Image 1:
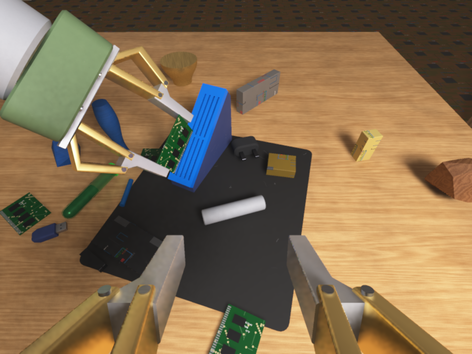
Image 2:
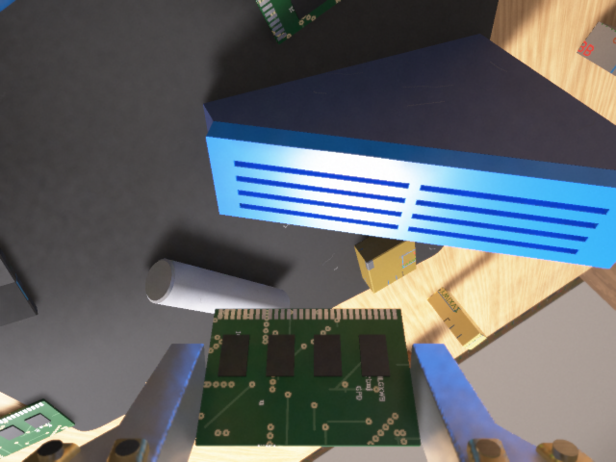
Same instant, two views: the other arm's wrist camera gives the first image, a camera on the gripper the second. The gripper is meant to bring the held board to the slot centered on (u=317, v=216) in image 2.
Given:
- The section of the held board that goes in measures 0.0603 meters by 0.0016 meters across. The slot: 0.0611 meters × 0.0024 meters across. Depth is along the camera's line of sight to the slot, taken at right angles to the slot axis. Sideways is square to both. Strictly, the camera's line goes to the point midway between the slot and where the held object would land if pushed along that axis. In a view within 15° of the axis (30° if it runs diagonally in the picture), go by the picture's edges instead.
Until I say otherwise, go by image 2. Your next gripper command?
Tilt the held board's back end 9 degrees to the left, pivoting on its leading end. Shift the held board 3.0 mm to the left. Then guide it straight in.
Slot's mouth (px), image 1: [195, 159]
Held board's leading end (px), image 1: [183, 152]
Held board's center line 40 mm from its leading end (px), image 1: [168, 138]
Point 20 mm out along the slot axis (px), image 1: [189, 157]
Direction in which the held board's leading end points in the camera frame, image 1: [0.20, 0.26, 0.94]
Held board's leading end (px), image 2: [307, 309]
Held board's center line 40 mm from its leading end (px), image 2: [307, 438]
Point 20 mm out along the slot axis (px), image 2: [309, 257]
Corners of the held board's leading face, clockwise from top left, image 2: [218, 308], [397, 308], [397, 310], [218, 310]
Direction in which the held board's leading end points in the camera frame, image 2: [0.00, -0.76, 0.65]
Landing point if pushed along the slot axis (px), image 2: [325, 218]
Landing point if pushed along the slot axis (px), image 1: [196, 158]
